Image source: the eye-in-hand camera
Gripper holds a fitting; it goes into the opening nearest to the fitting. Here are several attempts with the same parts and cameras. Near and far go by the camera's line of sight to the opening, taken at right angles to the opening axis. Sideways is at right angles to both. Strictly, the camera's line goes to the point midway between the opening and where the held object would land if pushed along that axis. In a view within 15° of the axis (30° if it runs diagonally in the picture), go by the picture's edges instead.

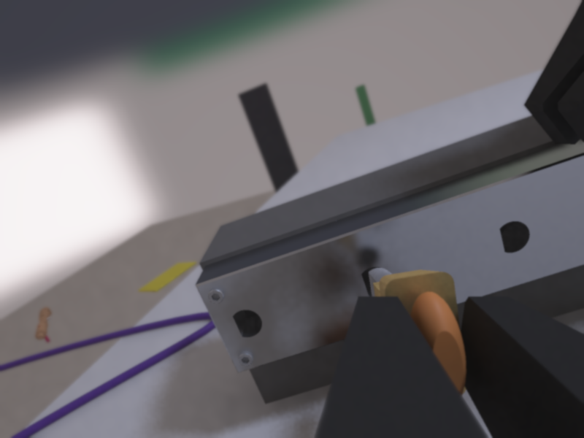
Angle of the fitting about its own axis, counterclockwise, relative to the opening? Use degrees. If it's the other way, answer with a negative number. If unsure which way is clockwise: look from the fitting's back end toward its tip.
-11

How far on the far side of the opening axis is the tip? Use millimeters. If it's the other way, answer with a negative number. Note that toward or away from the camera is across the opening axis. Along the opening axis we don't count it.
-4.5

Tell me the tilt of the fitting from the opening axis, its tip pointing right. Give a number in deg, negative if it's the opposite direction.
-5

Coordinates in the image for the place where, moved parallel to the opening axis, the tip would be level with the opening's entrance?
(372, 269)

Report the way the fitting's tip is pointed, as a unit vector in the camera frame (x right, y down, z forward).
[0.00, -0.10, 0.99]

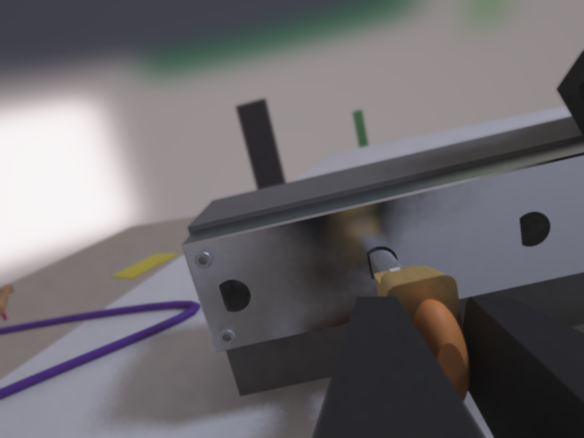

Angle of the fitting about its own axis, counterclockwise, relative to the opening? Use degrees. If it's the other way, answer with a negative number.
0

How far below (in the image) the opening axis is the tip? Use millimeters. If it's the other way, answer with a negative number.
0.3

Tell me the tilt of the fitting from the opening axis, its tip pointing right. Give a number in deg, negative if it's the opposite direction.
0

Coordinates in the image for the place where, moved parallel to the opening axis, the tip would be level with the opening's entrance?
(380, 264)

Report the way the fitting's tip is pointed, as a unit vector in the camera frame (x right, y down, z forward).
[-0.01, -0.24, 0.97]

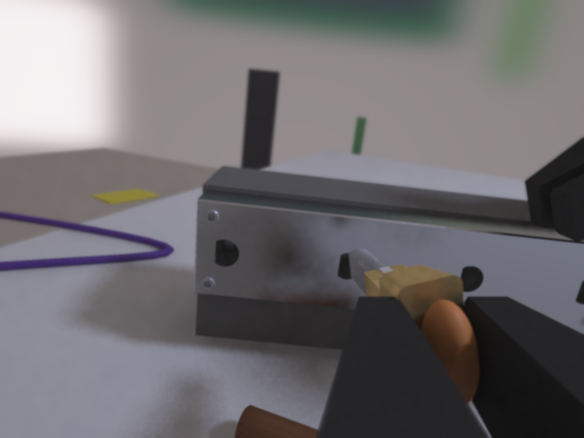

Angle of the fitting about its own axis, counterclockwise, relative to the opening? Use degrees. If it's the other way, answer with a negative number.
15

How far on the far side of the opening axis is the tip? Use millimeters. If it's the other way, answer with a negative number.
-11.7

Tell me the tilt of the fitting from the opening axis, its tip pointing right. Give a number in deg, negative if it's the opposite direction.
-11

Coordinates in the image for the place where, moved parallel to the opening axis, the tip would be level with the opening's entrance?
(346, 235)

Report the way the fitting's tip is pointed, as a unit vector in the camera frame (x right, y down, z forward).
[-0.19, -0.25, 0.95]

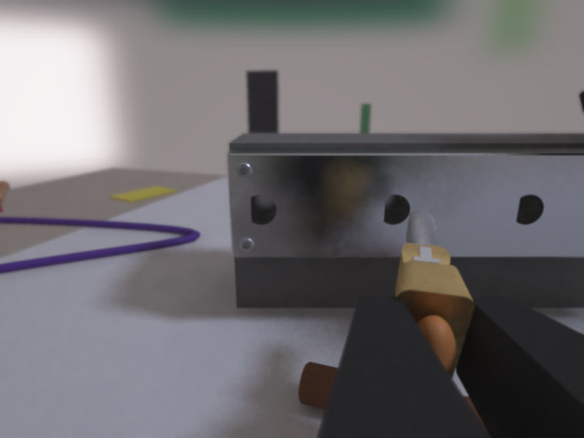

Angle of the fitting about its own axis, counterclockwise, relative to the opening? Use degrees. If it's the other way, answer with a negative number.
0

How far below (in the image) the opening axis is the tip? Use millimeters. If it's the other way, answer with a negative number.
-2.2

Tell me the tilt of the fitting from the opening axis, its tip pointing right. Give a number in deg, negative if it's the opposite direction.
13

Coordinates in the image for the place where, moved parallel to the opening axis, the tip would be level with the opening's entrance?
(397, 203)

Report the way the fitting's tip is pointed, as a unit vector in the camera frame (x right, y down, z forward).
[0.22, -0.54, 0.81]

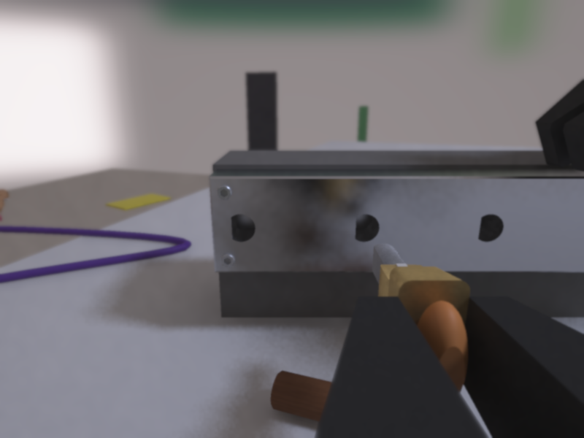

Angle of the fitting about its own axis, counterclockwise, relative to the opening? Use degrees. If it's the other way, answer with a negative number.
0

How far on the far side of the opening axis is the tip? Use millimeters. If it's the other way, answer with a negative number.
0.0

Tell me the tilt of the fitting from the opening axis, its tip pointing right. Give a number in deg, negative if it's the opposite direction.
0

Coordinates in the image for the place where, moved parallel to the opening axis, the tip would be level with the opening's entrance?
(364, 228)

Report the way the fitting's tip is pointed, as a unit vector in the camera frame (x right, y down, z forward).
[0.00, -0.29, 0.96]

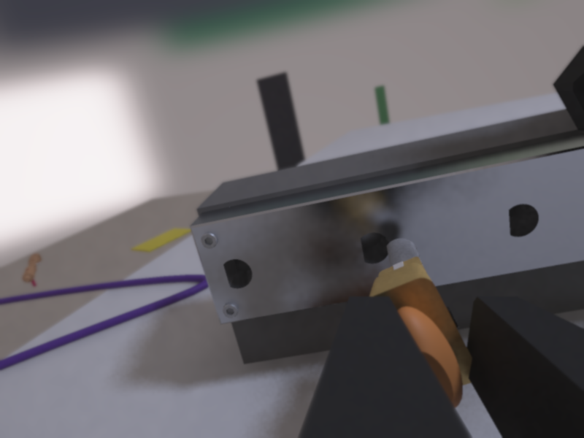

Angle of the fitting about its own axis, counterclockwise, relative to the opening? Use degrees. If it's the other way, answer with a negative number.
17

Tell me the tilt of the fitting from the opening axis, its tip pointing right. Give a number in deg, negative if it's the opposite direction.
7

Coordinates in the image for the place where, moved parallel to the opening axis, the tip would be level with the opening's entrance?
(394, 241)

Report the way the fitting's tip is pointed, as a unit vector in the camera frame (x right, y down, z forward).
[0.15, -0.33, 0.93]

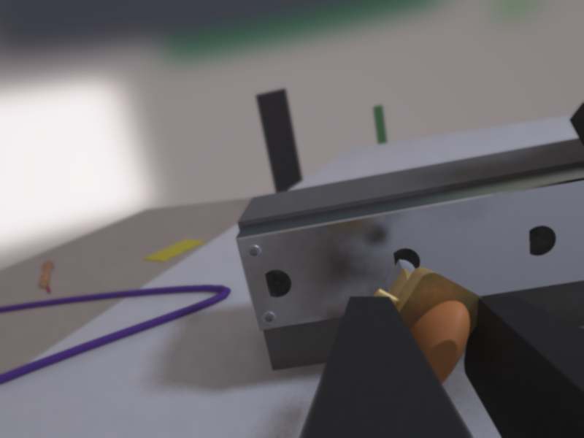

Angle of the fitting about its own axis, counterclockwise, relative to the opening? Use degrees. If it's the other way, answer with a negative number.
-38

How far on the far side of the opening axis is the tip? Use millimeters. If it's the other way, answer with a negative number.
-6.5

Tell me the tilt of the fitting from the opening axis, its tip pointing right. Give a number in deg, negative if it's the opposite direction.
3

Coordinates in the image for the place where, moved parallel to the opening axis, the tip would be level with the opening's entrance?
(387, 252)

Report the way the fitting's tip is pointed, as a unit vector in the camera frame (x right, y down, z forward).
[0.16, -0.17, 0.97]

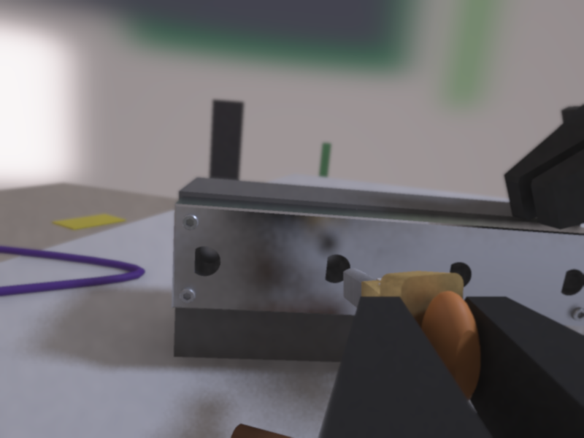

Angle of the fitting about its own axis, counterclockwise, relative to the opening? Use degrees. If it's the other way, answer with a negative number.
5

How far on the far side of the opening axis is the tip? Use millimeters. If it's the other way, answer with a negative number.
-2.4

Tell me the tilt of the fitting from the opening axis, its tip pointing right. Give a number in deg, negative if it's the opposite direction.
-10

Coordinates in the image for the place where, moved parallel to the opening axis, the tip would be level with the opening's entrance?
(337, 260)

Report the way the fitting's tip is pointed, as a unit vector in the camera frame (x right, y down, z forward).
[-0.23, -0.10, 0.97]
